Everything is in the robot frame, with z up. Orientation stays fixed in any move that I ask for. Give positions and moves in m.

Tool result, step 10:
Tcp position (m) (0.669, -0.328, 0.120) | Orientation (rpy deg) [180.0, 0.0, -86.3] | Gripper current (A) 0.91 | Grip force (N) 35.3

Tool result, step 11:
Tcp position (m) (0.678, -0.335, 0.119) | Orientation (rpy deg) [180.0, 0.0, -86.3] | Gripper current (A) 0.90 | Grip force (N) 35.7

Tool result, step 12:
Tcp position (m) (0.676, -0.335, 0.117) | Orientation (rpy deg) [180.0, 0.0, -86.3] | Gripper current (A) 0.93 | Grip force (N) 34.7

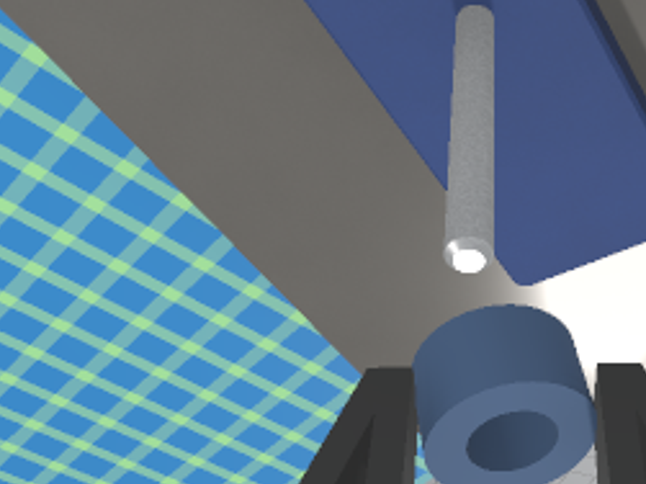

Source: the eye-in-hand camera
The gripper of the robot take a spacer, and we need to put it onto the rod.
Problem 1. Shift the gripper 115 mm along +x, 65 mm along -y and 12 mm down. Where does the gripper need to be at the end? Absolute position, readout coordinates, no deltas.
(0.791, -0.400, 0.105)
